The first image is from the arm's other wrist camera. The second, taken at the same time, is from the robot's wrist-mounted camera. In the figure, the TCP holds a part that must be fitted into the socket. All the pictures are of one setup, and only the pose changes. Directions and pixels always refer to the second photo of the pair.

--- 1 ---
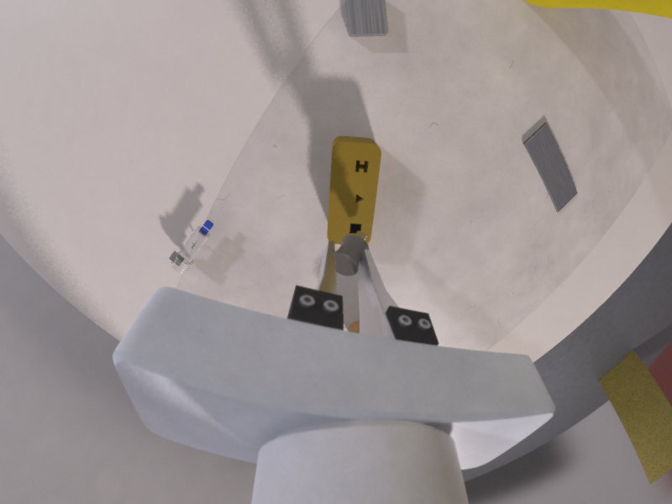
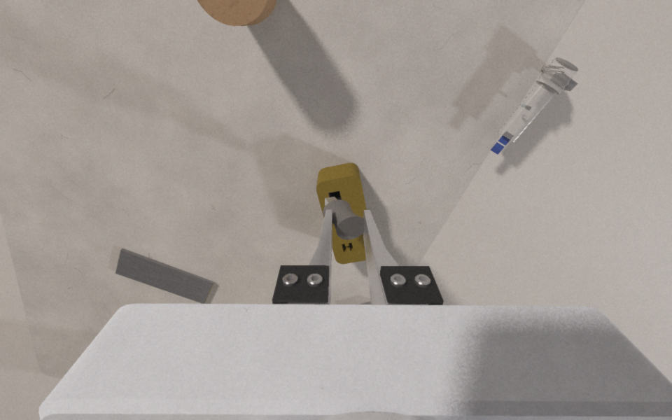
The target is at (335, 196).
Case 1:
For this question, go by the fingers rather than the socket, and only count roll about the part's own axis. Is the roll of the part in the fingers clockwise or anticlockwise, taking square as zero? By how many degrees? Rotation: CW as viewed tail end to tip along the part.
anticlockwise, 1 deg
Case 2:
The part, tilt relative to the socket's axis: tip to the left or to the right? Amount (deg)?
left, 20 deg
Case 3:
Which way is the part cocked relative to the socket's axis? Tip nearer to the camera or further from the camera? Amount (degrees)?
further, 5 deg
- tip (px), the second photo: (329, 201)
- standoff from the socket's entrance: 8.0 mm

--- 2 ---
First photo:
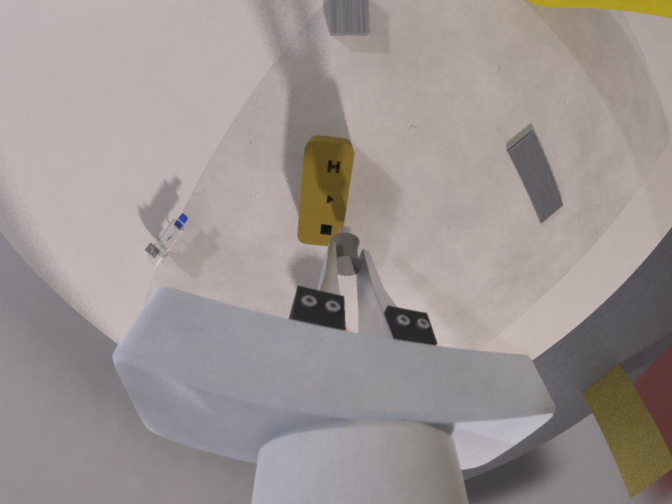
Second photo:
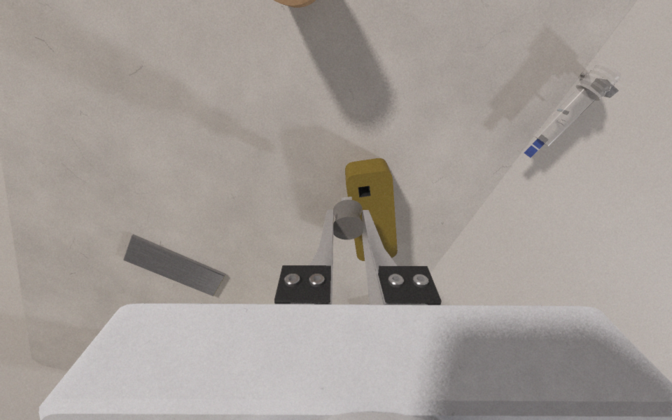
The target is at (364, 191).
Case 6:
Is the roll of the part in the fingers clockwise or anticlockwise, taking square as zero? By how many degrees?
anticlockwise, 9 deg
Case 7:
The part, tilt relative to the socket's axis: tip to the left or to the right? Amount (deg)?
right, 1 deg
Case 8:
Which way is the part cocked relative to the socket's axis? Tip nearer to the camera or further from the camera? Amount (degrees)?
further, 5 deg
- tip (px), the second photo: (347, 201)
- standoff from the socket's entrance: 4.3 mm

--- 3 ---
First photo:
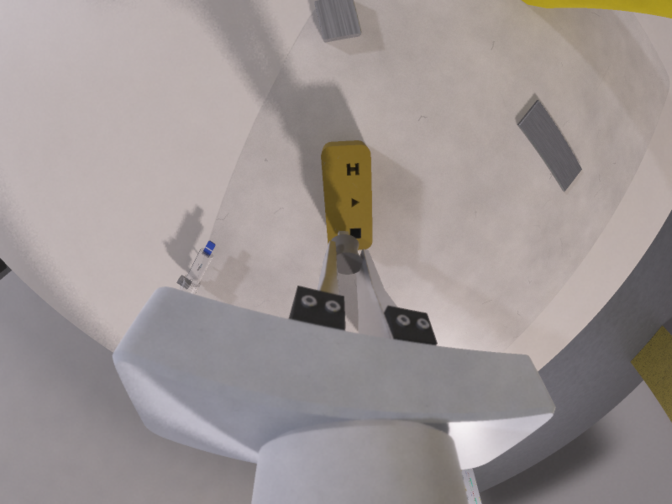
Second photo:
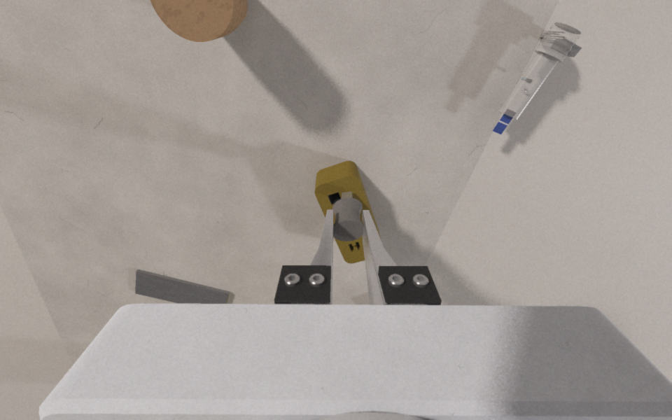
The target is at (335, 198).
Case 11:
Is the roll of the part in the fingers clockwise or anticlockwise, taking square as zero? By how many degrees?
anticlockwise, 11 deg
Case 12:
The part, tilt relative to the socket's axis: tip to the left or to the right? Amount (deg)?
right, 2 deg
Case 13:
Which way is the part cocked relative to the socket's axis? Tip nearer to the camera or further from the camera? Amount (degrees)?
nearer, 1 deg
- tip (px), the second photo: (347, 196)
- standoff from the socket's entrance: 1.8 mm

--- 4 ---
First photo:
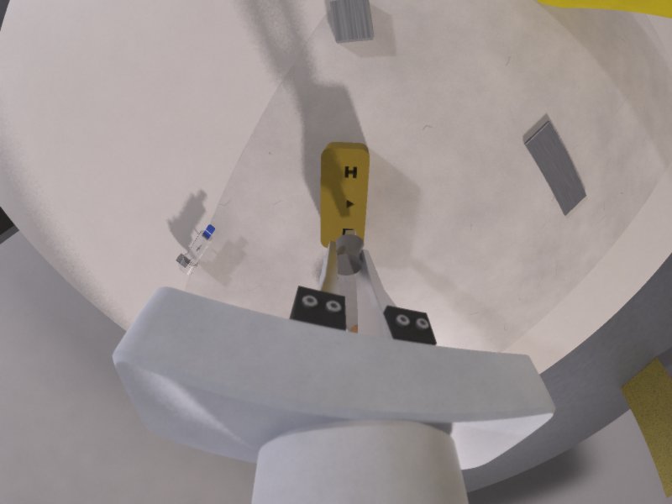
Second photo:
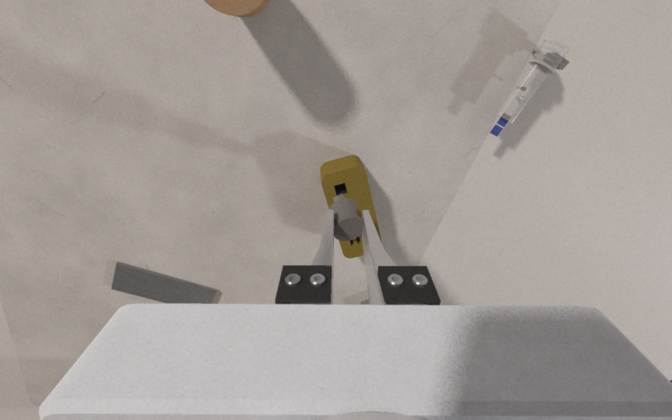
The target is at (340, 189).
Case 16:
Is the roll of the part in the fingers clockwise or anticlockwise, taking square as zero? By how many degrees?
anticlockwise, 23 deg
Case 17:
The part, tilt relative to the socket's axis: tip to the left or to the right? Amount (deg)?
left, 3 deg
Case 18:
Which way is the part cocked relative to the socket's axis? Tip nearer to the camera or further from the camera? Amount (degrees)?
0 deg
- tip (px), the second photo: (339, 199)
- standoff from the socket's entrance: 7.0 mm
